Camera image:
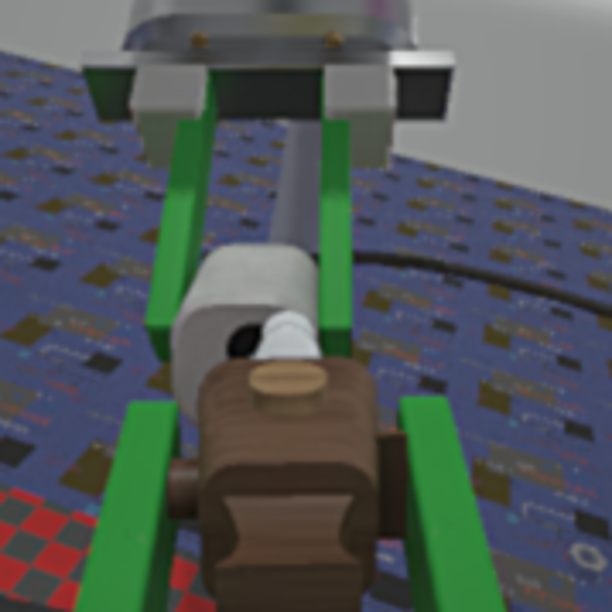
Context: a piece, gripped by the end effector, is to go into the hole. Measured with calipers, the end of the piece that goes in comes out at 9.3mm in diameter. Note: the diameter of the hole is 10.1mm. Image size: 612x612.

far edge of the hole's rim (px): (249, 374)
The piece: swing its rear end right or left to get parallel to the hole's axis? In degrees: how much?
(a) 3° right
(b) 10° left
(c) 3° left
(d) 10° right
c
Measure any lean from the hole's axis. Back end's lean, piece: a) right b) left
a
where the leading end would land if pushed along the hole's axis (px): (288, 324)
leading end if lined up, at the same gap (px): (252, 356)
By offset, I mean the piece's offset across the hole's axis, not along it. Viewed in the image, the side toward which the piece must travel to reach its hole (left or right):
Left
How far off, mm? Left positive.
-5.6 mm
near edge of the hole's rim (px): (258, 325)
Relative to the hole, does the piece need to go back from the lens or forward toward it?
Back from the lens, 6.4 mm.
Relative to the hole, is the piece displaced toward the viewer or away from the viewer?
Toward the viewer
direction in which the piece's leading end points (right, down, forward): [-0.03, -0.13, 0.99]
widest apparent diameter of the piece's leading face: 35 px
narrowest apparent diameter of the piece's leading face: 33 px
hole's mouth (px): (254, 350)
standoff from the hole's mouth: 0.0030 m
